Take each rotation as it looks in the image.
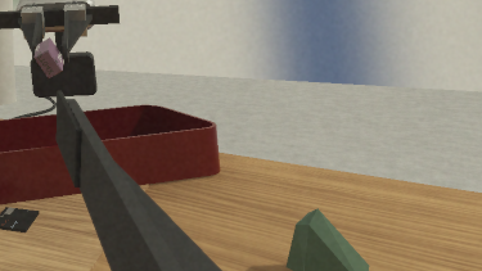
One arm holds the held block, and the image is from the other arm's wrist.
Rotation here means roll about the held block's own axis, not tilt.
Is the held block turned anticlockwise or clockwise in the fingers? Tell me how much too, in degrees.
Anticlockwise, 29°
